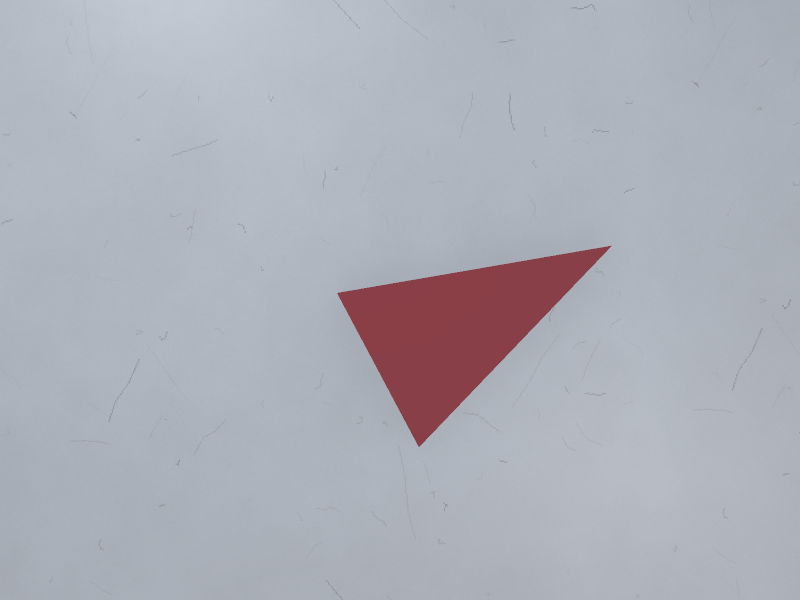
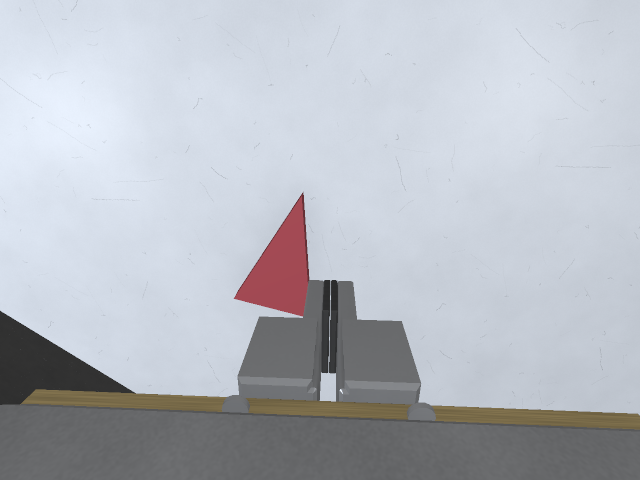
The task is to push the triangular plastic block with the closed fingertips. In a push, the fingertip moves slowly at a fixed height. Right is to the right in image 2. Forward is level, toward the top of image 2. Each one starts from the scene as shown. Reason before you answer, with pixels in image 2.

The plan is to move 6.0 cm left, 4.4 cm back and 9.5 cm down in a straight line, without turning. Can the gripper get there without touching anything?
Path of the gripper's tip: (330, 308) to (238, 284)
Height above the table: 13.5 cm to 4.0 cm
Nothing is in the way.
Answer: Yes.

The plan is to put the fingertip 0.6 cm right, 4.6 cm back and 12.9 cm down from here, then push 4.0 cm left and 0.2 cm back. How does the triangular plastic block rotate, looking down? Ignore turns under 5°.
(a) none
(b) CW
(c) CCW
Center of mass: (282, 270)
Path: (339, 267) to (285, 269)
The line of the push goes through the center of mass.
That leaves almost no lever to turn it.
Answer: a

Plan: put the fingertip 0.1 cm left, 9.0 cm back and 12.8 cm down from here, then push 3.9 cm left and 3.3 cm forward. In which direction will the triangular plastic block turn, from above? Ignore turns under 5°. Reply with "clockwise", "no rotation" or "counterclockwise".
Center of mass: (282, 270)
Path: (330, 318) to (278, 280)
Looking along the push, its line passes 0.8 cm left of the center of mass.
Pushing on the left turns it clockwise.
Answer: clockwise

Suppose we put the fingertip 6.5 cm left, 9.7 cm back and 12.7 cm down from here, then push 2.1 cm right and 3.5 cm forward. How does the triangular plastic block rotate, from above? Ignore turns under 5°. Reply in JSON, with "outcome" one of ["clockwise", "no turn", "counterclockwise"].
Center of mass: (282, 270)
Path: (248, 325) to (272, 287)
The line of the push goes through the center of mass.
That leaves almost no lever to turn it.
Answer: {"outcome": "no turn"}

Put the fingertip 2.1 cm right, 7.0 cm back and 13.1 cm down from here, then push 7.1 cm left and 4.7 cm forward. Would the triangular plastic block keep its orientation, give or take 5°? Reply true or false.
Center of mass: (282, 270)
Path: (359, 295) to (263, 236)
Looking along the push, its line passes 1.4 cm right of the center of mass.
Pushing on the right turns it counterclockwise.
Answer: false
